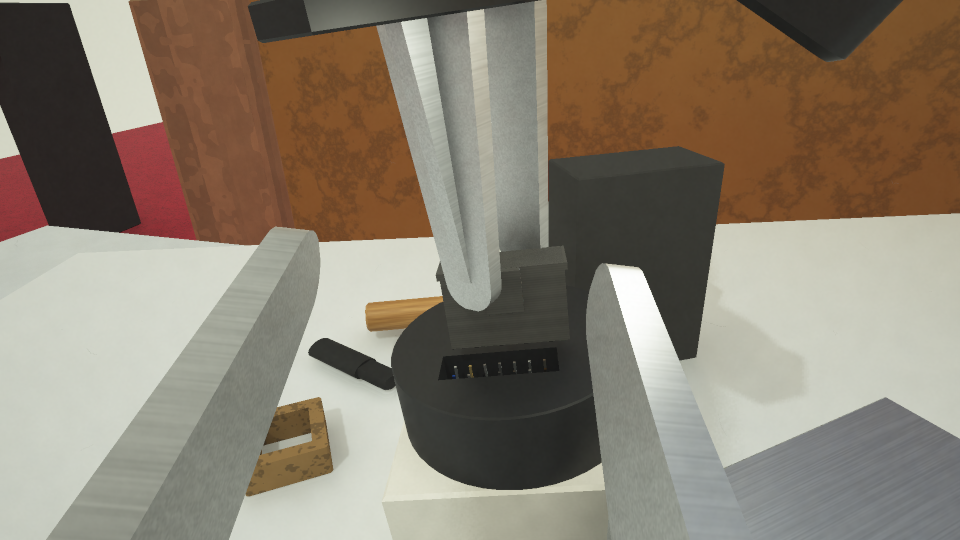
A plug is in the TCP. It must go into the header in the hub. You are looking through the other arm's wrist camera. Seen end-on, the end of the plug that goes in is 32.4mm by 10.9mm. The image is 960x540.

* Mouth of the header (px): (498, 363)
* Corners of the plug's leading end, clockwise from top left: (455, 329), (566, 320), (570, 340), (451, 350)
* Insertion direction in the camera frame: [0.13, 0.90, 0.41]
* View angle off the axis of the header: 55°
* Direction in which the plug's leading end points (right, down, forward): [0.13, 0.91, 0.39]
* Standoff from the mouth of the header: 5.0 mm
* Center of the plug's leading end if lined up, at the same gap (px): (496, 348)
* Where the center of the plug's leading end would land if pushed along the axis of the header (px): (512, 349)

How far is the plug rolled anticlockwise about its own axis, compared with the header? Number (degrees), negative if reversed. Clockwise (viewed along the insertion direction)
0

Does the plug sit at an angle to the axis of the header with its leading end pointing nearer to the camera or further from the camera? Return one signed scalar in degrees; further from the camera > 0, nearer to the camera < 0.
-1

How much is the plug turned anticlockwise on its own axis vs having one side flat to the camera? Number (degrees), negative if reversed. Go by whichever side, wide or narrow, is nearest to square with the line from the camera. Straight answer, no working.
-4

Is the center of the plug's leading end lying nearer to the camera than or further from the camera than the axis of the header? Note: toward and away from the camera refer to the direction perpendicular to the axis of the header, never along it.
Further

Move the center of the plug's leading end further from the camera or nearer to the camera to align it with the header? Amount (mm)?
5.8 mm nearer

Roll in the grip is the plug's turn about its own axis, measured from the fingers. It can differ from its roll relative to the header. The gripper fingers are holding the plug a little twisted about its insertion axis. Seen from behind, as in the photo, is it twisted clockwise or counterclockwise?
Counterclockwise

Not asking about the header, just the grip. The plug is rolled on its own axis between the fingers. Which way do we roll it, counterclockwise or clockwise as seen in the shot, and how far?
Clockwise, 31°

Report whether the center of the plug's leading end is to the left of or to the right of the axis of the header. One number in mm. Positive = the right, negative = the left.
4.4

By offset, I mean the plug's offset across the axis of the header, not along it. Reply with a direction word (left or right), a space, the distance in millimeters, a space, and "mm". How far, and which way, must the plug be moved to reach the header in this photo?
left 4.4 mm
